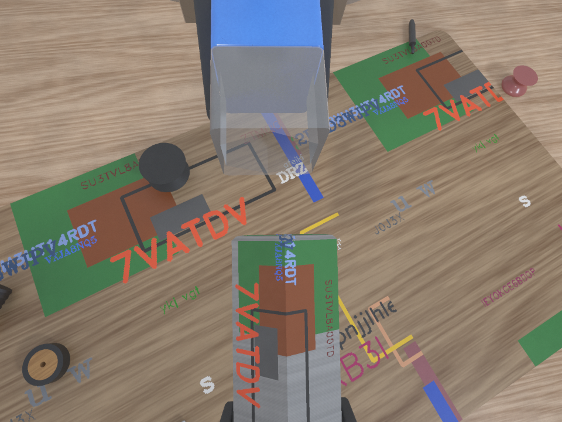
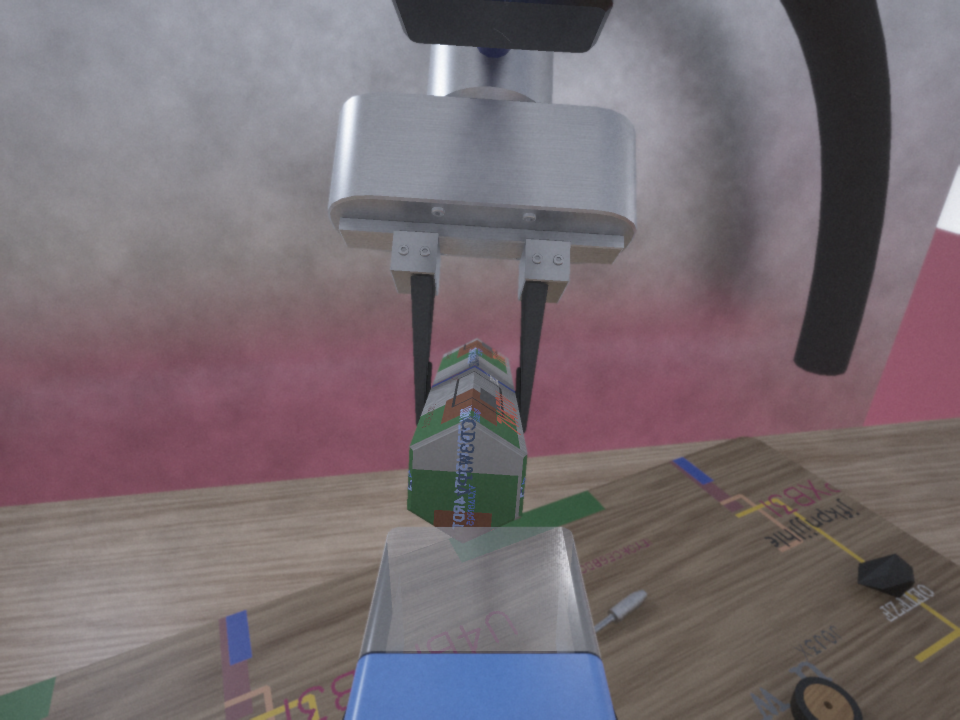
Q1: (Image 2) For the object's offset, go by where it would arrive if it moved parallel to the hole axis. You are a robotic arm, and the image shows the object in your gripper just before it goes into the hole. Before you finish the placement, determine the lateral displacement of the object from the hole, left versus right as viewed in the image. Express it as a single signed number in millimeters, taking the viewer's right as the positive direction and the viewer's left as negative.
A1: -3.9 mm
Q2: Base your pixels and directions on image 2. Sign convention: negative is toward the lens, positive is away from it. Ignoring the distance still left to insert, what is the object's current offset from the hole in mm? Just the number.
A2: -10.6
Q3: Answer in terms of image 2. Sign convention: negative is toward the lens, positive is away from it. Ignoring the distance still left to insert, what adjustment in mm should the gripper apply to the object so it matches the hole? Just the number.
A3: 10.6
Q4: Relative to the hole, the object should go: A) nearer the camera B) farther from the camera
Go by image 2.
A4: B
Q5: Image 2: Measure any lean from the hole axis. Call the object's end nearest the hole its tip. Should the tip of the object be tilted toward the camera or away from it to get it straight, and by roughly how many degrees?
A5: Away from the camera, 10°
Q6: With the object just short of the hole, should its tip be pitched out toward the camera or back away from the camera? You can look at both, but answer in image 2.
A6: Back away from the camera
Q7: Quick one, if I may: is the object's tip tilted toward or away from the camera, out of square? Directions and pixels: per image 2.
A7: Toward
